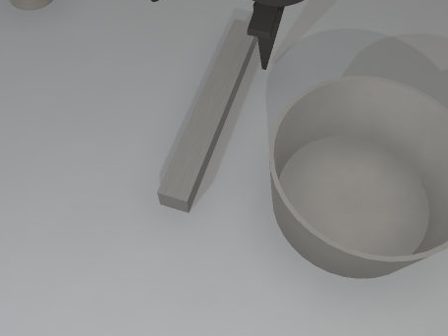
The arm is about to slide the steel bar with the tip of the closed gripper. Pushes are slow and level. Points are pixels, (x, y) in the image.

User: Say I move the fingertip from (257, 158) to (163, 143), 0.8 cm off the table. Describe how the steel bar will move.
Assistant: It slides, and turns clockwise by about 25° (seen from above).
